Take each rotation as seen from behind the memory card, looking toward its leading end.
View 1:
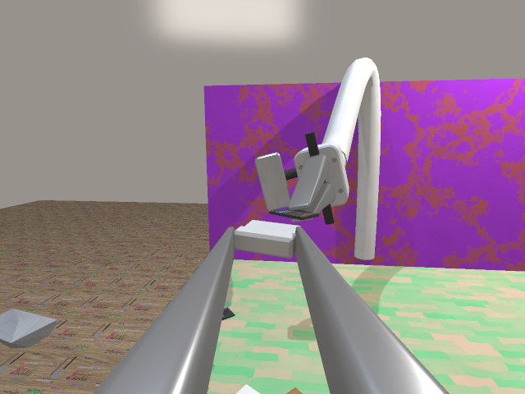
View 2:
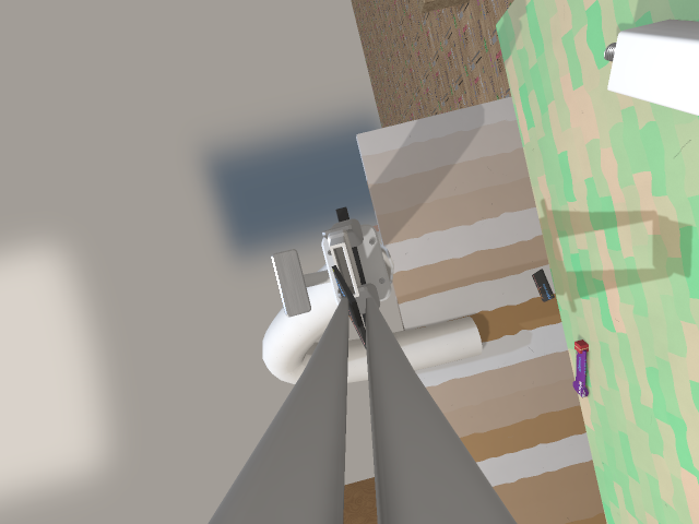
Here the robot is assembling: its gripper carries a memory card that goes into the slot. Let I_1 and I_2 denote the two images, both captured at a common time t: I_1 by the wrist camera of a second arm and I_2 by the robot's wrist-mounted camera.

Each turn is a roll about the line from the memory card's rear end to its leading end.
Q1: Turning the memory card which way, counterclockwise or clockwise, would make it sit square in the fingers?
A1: clockwise
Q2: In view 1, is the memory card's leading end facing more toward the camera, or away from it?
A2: toward
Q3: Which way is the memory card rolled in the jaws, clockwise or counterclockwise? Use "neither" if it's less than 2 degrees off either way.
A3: counterclockwise
